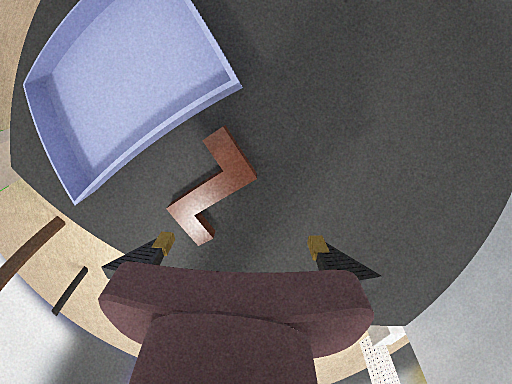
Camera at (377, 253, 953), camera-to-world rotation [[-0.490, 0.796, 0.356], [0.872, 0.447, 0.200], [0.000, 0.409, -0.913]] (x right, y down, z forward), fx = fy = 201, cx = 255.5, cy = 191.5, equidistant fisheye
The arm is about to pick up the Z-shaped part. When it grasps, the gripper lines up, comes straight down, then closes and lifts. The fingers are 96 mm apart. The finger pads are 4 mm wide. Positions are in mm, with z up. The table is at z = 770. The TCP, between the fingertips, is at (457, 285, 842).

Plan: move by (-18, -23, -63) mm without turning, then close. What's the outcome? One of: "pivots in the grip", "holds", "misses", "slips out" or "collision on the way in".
holds

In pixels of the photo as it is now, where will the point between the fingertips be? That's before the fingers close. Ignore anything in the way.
(231, 173)

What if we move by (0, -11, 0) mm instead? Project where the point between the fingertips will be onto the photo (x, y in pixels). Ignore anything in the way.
(225, 233)

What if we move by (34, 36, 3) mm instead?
(260, 286)

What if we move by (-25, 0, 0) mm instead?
(257, 212)

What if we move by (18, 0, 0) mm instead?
(229, 255)
